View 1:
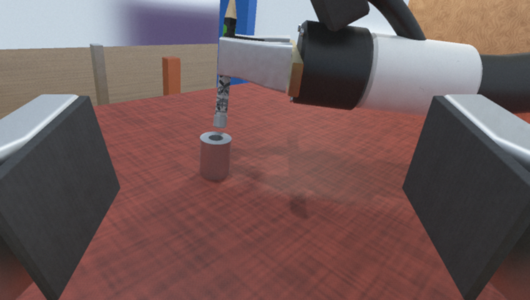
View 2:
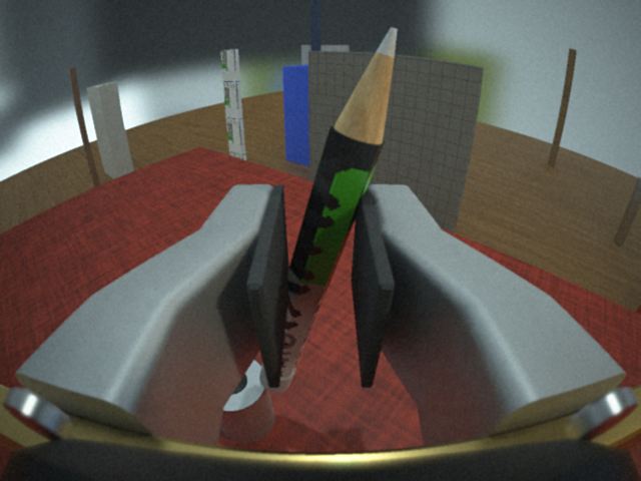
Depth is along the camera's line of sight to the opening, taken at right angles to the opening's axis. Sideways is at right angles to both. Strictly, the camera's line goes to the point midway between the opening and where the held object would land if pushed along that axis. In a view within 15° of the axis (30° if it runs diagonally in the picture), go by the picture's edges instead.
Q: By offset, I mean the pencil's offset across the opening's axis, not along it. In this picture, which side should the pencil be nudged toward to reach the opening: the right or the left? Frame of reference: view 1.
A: It should be nudged toward the left.
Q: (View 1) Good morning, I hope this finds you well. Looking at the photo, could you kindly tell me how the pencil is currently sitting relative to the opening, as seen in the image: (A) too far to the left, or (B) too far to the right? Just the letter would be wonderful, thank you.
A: B
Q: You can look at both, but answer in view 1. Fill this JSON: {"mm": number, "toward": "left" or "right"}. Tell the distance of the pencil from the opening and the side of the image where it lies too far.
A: {"mm": 2.3, "toward": "right"}
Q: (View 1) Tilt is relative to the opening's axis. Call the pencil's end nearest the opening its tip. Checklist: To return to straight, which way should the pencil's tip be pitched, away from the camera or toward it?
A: The tip should be pitched 15° away from the camera.
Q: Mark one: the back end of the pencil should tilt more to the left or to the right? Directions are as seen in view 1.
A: left
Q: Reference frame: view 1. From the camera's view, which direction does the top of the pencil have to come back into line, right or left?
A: Left
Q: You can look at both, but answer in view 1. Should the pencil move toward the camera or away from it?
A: toward
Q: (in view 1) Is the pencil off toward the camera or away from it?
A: away
